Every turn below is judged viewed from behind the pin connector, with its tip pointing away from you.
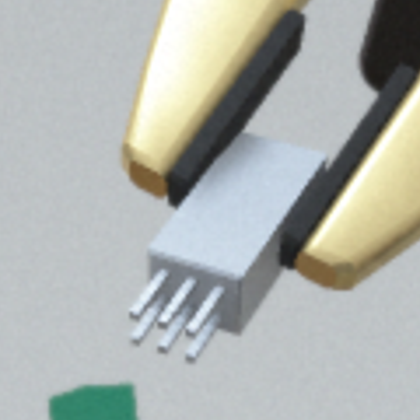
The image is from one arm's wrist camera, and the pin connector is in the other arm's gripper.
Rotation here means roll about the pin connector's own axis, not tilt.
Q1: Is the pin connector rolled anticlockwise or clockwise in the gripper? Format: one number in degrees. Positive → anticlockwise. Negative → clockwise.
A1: -11
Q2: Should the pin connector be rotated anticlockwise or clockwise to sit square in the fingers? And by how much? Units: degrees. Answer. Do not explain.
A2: Anticlockwise, 11°
